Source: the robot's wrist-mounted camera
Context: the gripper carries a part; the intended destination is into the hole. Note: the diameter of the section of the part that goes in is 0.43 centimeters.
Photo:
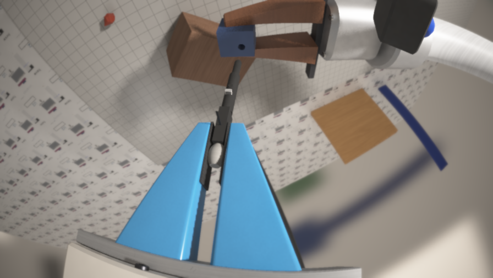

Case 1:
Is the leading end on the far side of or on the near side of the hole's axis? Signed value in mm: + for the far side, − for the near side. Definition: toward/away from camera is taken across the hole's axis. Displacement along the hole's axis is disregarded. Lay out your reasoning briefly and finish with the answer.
Leading end at (238, 61), hole at (241, 47)
Gap along the axis ≈ 24.7 mm
Pushed straight in, it lands at (242, 40)
Its miss has a component of 6.9 px to the near side
Scale that way ≈ 1.18 px/mm
Offset = 6.9 / 1.18 = 5.8 mm
=> -5.8
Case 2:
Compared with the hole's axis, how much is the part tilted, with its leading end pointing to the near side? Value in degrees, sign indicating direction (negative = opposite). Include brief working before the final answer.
If it were straight, the part would be seen about 38° from end-on
It's seen about 38° from end-on
Its rear end leans 38 - 38 = 0°
=> 0
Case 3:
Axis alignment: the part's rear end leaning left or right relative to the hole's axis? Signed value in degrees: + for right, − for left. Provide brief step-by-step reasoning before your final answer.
Leading end at (238, 61)
50 mm back along its center line: (222, 129)
If it were straight, that would be at (226, 129)
The difference has a component of 4.2 px left
At about 2.22 px/mm, that's 4.2 / 2.22 = 1.9 mm
Its rear end leans asin(1.9 / 50) = 2° that way, so its leading end points right
=> -2
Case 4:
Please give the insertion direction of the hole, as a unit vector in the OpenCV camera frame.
[0.08, -0.85, 0.53]
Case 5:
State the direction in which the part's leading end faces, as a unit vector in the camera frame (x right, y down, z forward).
[0.12, -0.84, 0.52]
